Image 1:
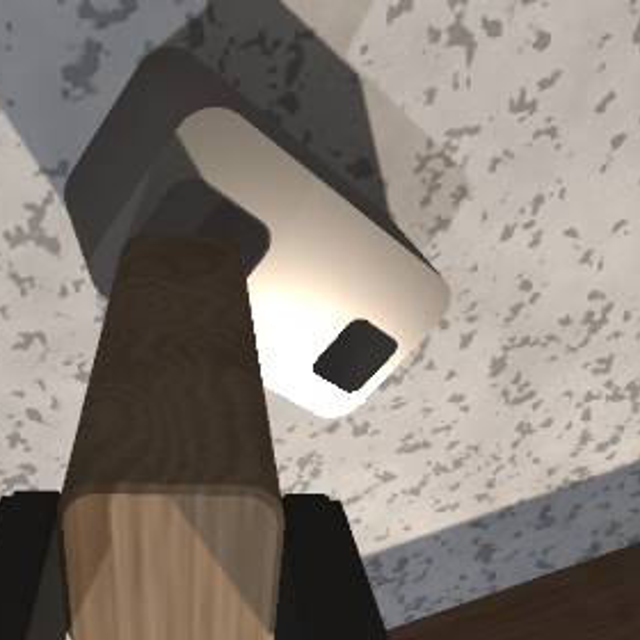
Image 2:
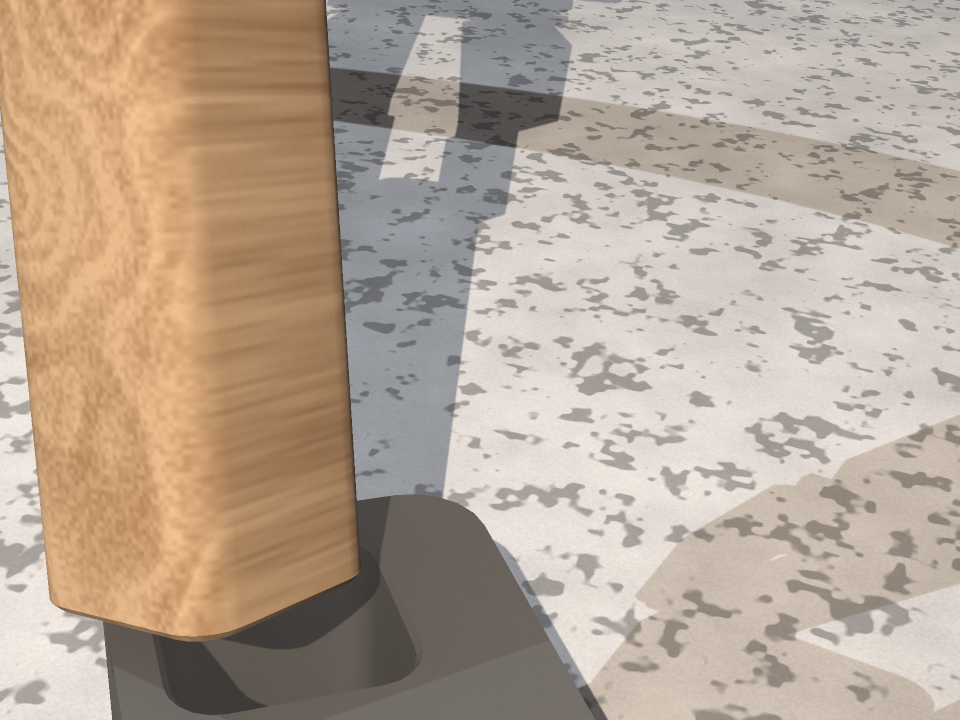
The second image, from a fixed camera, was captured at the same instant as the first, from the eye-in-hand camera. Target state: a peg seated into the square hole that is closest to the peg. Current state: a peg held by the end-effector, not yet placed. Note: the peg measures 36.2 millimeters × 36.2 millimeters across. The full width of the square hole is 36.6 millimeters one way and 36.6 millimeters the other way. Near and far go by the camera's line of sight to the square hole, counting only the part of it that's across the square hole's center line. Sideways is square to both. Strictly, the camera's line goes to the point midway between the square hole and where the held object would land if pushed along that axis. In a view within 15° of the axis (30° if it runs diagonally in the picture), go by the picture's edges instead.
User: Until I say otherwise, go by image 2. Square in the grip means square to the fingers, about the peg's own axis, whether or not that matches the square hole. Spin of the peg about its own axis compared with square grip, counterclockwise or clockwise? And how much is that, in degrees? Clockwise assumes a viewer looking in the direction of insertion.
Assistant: 0°
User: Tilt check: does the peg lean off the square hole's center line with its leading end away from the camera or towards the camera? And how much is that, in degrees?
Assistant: towards, 19°
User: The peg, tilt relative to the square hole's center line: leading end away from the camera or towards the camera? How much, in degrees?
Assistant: towards, 19°
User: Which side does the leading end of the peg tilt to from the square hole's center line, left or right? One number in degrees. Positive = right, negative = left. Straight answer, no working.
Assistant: +2
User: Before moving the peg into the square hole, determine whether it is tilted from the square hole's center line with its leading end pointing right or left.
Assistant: right
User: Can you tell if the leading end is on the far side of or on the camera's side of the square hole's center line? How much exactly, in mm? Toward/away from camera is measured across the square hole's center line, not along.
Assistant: camera's side, 2.1 mm
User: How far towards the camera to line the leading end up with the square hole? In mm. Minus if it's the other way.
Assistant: -2.1
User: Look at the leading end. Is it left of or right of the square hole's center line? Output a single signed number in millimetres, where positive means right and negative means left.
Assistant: -10.5
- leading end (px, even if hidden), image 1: (181, 296)
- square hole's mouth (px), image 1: (195, 255)
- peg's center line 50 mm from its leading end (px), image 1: (179, 362)
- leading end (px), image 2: (208, 590)
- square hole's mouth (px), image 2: (280, 616)
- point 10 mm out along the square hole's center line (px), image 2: (279, 563)
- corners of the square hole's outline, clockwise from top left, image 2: (144, 564), (365, 531), (428, 672), (177, 718)
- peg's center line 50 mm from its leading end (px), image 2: (181, 255)
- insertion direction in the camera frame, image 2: [-0.05, 0.88, 0.48]
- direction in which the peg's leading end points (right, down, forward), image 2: [0.05, 0.98, 0.17]
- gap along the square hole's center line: 7.4 mm
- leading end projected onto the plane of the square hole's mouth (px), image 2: (210, 629)
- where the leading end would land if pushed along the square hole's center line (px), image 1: (175, 284)
